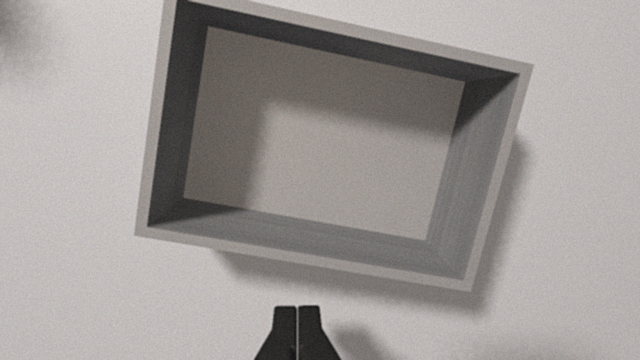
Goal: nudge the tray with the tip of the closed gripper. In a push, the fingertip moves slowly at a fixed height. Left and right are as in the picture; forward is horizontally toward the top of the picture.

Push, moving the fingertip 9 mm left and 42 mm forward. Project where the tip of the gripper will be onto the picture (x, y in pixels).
(270, 212)

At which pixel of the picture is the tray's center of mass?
(325, 143)

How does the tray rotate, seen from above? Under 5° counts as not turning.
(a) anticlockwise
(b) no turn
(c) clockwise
c

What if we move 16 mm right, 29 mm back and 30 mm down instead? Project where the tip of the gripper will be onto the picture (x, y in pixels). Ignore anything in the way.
(330, 338)

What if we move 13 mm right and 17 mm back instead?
(329, 354)

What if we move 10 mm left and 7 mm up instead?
(271, 326)

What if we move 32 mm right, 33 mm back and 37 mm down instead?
(361, 336)
